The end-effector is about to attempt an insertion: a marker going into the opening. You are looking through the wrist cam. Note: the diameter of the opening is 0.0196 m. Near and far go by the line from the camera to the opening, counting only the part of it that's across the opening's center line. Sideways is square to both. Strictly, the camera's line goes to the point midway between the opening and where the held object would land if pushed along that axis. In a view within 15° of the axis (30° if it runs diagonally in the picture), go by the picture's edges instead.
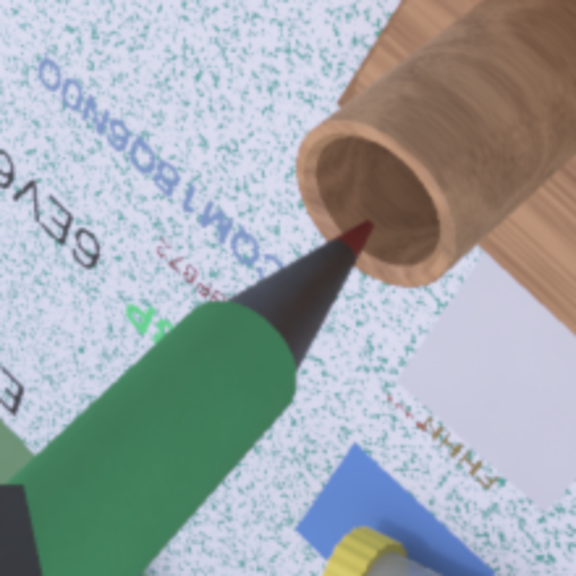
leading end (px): [368, 225]
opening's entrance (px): [370, 206]
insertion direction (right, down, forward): [0.72, -0.44, 0.53]
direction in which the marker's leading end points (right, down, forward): [0.60, -0.35, 0.72]
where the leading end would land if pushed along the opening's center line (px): [386, 210]
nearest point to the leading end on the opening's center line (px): [352, 221]
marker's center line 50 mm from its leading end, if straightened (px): [93, 456]

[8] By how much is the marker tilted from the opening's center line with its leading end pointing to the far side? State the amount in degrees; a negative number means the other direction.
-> 13.8

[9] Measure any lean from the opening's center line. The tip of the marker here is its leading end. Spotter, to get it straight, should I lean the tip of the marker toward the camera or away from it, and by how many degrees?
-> Toward the camera, 13.8°

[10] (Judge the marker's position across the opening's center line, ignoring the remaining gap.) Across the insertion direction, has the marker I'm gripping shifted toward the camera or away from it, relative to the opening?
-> It has shifted toward the camera.

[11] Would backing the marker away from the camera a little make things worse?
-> No
